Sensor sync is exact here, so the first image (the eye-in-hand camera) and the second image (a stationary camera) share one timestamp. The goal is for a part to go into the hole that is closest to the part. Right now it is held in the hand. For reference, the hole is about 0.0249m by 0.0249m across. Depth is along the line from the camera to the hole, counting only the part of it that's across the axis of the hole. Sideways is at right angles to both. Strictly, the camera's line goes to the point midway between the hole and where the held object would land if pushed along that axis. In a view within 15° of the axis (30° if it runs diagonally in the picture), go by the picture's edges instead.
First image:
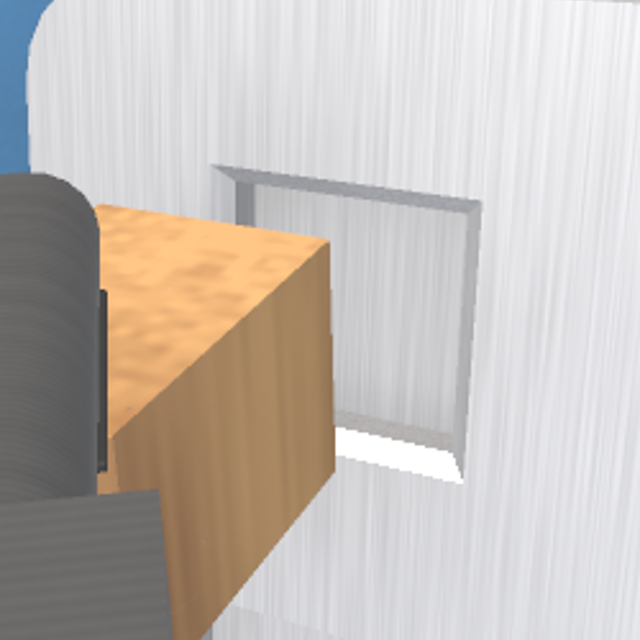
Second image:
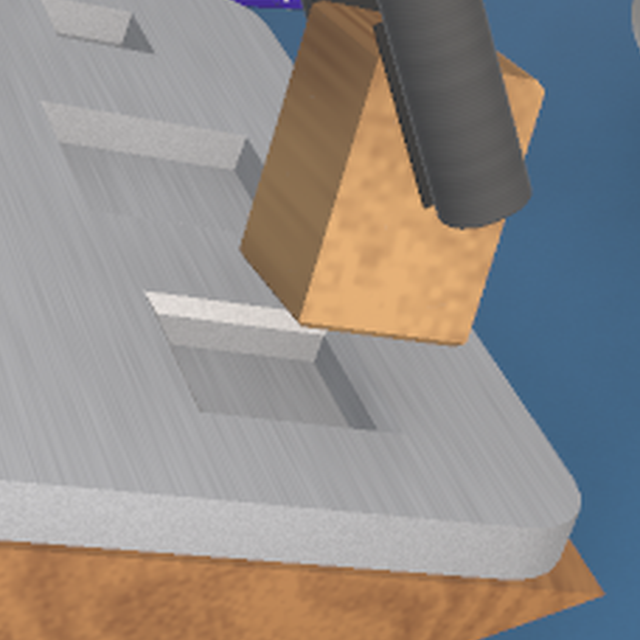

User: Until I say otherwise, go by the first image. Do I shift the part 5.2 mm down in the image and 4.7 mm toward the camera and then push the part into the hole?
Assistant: Not yet. Swing the part's rear end 6° up in the image and 5° toward the camera, pivoting on its tip. Then make that move, and slide it straight in.
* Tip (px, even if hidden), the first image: [222, 332]
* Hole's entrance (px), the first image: [334, 321]
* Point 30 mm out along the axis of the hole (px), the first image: [182, 432]
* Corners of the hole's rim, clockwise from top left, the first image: [226, 185], [460, 218], [445, 460], [224, 410]
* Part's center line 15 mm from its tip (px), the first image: [139, 407]
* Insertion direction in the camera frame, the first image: [0.46, -0.27, 0.84]
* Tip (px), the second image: [348, 302]
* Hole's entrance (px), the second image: [272, 361]
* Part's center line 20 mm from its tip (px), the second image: [392, 160]
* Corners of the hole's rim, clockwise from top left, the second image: [161, 300], [328, 322], [387, 424], [209, 404]
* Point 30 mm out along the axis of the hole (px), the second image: [347, 160]
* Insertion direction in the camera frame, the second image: [-0.35, 0.91, 0.23]
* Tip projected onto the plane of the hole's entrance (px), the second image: [322, 371]
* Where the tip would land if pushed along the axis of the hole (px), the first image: [272, 301]
